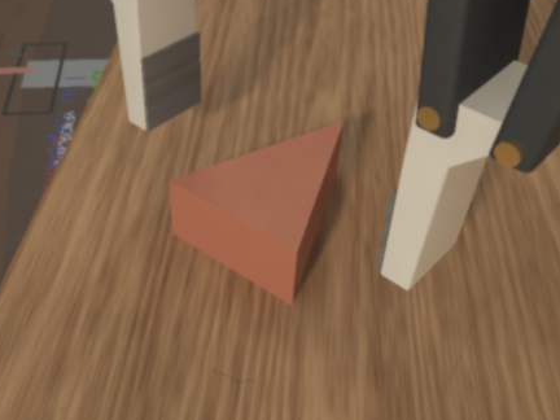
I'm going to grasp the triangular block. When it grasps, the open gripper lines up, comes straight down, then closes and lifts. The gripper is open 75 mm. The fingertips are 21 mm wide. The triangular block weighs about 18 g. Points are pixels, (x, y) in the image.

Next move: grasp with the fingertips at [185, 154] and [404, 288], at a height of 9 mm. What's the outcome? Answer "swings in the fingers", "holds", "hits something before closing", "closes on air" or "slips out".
holds
